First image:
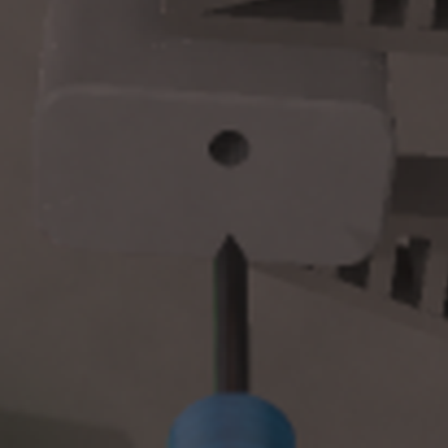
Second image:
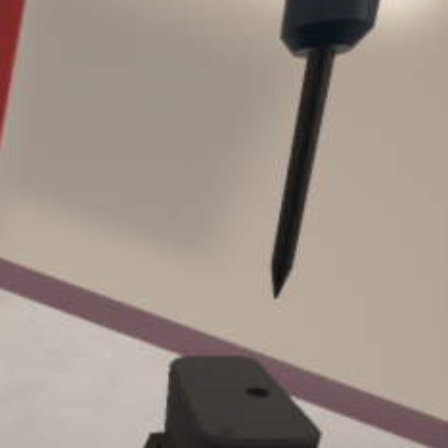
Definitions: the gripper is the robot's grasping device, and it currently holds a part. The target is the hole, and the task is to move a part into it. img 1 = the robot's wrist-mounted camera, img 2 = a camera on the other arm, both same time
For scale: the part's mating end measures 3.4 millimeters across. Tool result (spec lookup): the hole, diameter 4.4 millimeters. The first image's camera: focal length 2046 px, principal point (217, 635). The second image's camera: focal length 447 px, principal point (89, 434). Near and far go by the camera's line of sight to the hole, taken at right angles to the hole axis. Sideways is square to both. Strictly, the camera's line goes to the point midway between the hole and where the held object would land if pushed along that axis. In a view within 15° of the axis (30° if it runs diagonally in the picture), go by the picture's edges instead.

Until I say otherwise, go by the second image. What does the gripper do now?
It's lined up and straight, so guide it straight in.
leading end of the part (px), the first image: (230, 235)
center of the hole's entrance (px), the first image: (229, 148)
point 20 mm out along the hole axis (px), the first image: (230, 250)
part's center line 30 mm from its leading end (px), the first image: (231, 415)
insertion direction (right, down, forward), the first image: [0.00, -0.68, 0.73]
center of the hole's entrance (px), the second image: (257, 392)
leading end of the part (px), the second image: (275, 298)
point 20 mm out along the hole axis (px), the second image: (278, 282)
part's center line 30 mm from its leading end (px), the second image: (317, 74)
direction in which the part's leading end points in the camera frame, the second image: [0.01, 0.87, 0.50]
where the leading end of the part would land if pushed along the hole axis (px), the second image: (257, 392)
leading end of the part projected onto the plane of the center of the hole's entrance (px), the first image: (229, 148)
